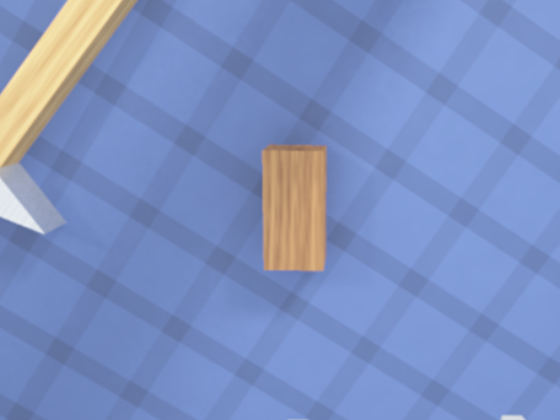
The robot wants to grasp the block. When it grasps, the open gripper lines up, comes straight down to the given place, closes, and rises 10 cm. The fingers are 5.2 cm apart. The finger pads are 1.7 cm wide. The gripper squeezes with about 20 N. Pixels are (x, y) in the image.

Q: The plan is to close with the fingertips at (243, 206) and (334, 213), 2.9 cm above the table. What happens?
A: The fingers miss it, and close on air.
